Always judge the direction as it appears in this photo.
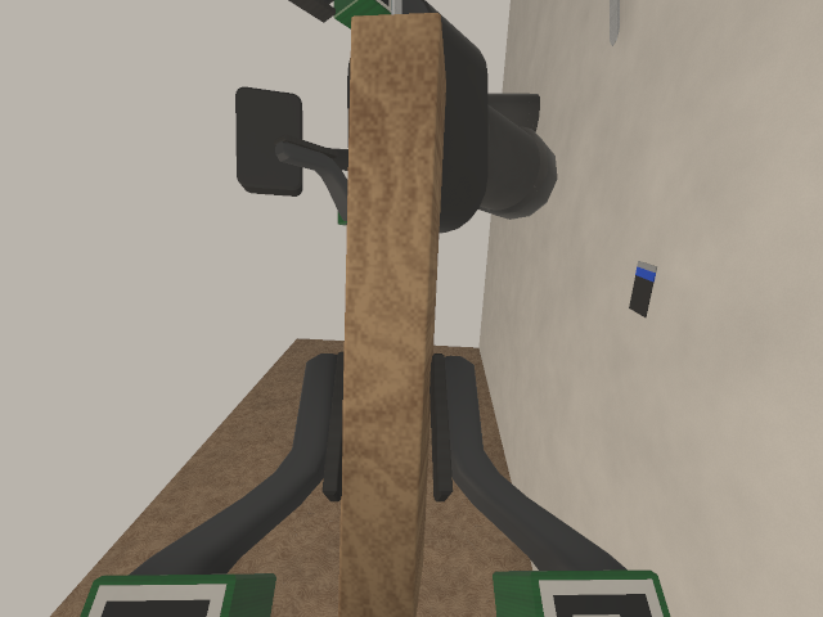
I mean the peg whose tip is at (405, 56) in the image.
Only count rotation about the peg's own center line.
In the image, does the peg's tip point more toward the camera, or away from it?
away
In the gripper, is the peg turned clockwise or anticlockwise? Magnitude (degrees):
anticlockwise, 10°
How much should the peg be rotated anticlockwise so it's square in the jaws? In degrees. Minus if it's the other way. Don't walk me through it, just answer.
-10
